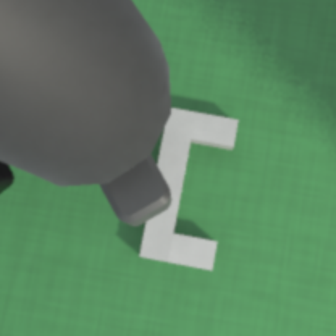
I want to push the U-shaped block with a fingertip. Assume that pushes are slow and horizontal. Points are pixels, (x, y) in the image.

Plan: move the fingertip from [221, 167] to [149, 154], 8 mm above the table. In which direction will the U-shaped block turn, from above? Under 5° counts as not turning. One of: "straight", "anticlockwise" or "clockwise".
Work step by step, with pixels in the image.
In the image, it goes mostly left.
The center of mass is at [181, 186].
The push's line passes above the center of mass.
Pushing left, above the center of mass, turns it counterclockwise.
Answer: anticlockwise
